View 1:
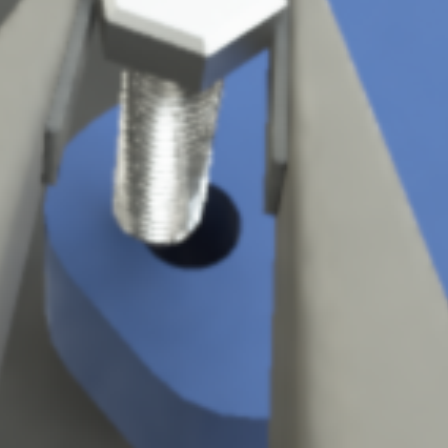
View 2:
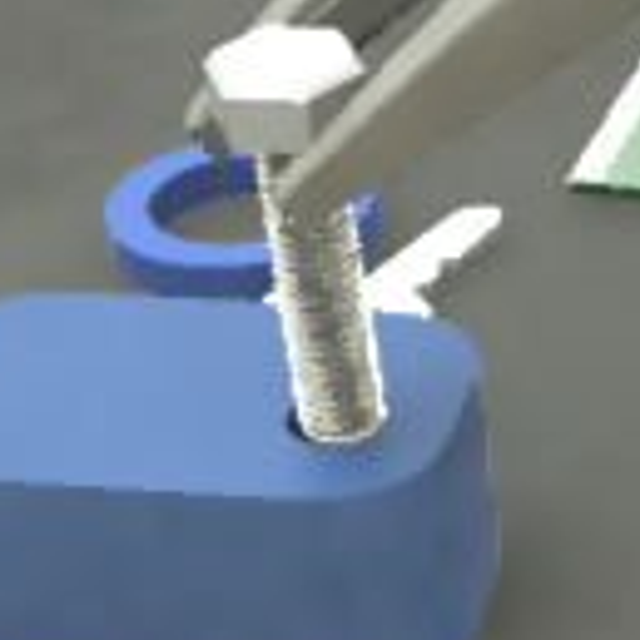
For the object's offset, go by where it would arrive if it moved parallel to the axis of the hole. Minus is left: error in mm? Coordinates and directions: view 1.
-3.2 mm
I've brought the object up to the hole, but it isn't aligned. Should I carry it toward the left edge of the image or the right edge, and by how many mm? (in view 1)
The right edge, 3.2 mm
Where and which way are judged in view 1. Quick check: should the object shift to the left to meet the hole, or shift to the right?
It should shift to the right.
